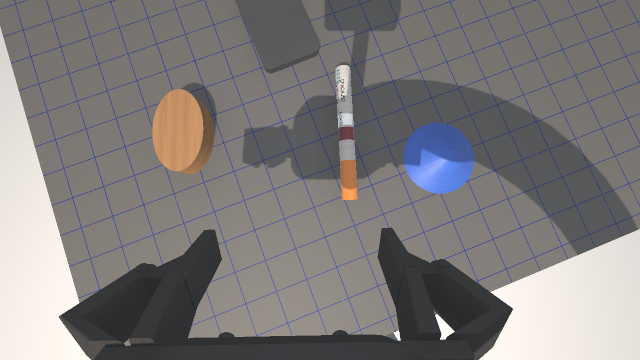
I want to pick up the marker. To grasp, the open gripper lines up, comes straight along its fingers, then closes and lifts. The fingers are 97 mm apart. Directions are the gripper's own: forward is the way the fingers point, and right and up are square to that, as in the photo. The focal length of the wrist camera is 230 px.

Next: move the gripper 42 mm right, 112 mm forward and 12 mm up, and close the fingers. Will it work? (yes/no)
yes

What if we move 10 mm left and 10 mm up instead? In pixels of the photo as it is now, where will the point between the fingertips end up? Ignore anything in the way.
(282, 230)

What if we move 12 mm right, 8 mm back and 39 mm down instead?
(319, 299)

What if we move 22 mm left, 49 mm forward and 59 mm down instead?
(281, 259)

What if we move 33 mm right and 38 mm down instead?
(351, 288)

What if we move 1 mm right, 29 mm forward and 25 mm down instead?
(304, 245)

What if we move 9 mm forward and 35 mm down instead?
(302, 273)

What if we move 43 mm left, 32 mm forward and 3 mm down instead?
(243, 218)

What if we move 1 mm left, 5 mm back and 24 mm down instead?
(299, 279)
